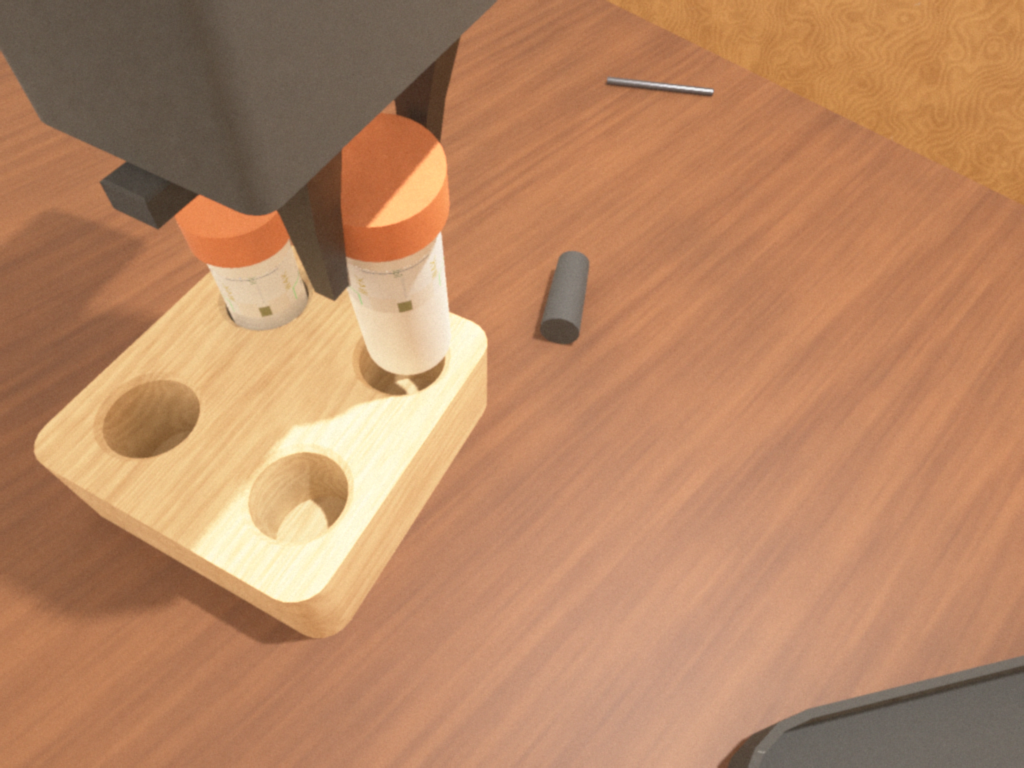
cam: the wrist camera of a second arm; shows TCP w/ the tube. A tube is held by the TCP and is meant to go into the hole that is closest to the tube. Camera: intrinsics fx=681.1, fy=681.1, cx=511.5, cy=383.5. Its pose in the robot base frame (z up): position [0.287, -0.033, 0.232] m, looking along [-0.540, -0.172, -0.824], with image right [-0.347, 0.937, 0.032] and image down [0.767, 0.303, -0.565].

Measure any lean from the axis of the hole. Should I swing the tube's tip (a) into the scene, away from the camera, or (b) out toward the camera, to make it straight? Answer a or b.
b
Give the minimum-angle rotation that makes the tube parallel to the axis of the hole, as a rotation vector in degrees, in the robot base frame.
[3, -9, 0]
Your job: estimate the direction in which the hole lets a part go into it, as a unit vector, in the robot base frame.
[0.00, 0.00, -1.00]
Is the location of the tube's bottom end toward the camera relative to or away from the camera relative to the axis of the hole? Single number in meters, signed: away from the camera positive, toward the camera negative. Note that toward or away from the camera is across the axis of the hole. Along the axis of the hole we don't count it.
-0.0035
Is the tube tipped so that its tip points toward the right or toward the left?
Its tip points toward the right.
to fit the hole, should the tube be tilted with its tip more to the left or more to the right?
left
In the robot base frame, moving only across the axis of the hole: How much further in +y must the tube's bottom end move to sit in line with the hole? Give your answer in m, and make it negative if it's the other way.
-0.0047
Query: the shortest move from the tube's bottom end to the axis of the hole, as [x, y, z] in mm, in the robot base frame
[-1.2, -4.7, 0.0]
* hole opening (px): (401, 356)
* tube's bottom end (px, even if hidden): (409, 338)
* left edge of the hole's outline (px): (358, 362)
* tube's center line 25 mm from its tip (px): (400, 297)
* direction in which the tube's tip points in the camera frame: [-0.03, 0.42, 0.91]
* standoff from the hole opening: 0.0137 m
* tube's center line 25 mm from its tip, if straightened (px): (401, 287)
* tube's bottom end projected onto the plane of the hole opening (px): (412, 362)
